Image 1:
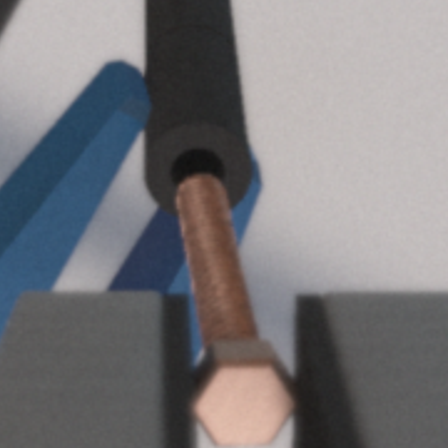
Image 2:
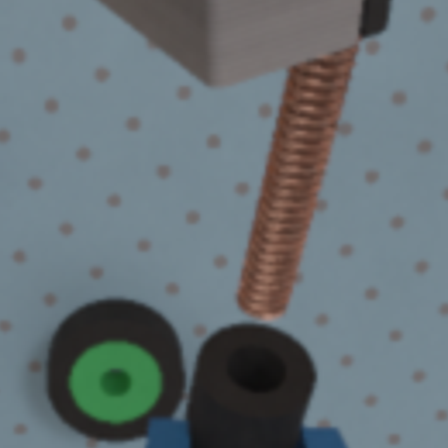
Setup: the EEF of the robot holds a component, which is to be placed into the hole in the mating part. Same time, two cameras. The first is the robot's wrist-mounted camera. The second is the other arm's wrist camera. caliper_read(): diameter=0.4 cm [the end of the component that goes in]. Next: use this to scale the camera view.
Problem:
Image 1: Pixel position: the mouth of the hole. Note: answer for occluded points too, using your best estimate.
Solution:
(197, 172)
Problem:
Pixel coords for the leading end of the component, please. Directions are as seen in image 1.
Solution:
(200, 195)
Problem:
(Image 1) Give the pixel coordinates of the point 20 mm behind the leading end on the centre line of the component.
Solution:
(226, 319)
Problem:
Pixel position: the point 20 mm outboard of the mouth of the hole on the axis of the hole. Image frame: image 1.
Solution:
(205, 302)
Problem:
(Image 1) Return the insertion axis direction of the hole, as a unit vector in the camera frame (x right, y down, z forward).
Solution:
[0.00, -0.37, 0.93]
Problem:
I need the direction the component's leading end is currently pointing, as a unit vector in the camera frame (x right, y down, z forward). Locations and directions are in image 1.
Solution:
[-0.06, -0.31, 0.95]
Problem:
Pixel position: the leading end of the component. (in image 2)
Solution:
(261, 303)
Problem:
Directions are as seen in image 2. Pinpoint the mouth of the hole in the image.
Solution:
(256, 368)
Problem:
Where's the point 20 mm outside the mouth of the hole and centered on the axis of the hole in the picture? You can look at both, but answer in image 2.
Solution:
(308, 175)
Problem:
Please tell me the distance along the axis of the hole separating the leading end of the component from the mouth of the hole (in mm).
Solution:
6.3
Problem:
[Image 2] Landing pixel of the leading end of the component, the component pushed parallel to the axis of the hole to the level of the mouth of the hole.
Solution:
(247, 356)
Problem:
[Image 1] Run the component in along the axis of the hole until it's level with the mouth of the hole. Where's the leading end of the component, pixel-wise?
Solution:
(198, 159)
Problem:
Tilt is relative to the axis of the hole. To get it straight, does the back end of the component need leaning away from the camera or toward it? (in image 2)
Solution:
Toward the camera
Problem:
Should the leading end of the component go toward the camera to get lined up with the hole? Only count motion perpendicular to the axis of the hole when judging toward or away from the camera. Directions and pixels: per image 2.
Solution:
yes
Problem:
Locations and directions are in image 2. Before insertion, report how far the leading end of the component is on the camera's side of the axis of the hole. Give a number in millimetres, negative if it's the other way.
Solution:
-1.0
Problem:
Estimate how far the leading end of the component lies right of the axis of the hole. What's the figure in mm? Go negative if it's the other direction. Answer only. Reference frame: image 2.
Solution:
-0.9
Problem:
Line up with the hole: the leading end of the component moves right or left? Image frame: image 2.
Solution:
right
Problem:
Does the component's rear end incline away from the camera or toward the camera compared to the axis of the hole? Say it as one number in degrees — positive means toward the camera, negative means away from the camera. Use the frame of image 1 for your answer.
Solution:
+3.4
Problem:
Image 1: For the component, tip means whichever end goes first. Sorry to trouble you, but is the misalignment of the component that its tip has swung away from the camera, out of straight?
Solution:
Yes
